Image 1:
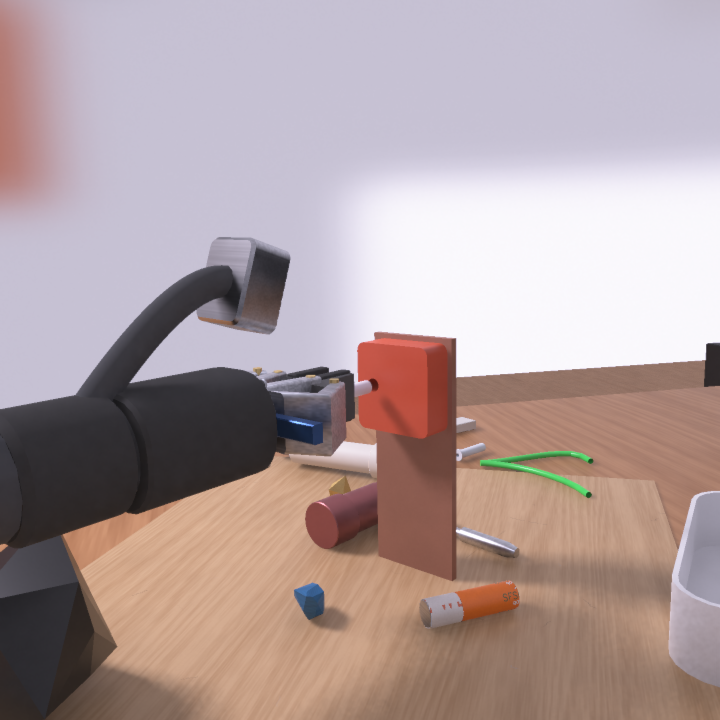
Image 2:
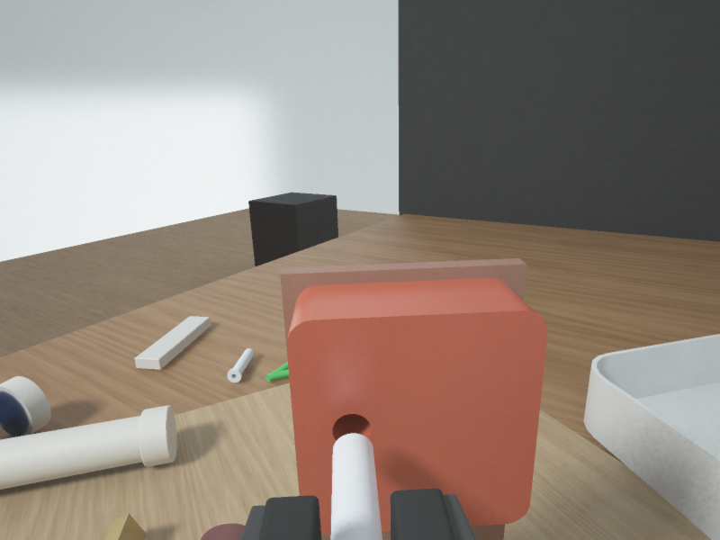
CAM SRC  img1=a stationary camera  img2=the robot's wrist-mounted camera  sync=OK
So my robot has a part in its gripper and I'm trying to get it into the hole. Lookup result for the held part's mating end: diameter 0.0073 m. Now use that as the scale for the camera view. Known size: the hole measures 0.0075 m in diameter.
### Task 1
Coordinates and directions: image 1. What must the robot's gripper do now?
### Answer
It's lined up and straight, so guide it straight in.
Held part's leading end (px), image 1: (366, 386)
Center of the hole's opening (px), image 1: (373, 385)
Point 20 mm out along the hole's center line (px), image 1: (349, 391)
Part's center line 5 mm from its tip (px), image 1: (360, 388)
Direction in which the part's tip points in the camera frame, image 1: [0.65, -0.14, 0.75]
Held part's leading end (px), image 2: (353, 450)
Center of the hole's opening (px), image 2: (351, 430)
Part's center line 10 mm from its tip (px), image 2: (354, 492)
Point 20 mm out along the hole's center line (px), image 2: (355, 515)
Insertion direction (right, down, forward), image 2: [-0.04, -0.30, 0.95]
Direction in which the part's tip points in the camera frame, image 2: [-0.04, -0.30, 0.95]
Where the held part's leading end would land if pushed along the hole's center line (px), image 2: (352, 430)
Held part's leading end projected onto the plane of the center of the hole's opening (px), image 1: (373, 385)

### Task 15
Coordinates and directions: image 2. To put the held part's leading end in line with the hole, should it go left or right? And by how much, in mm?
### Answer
Left, 0.1 mm

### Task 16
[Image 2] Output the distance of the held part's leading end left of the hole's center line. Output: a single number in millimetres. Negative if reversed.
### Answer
-0.1
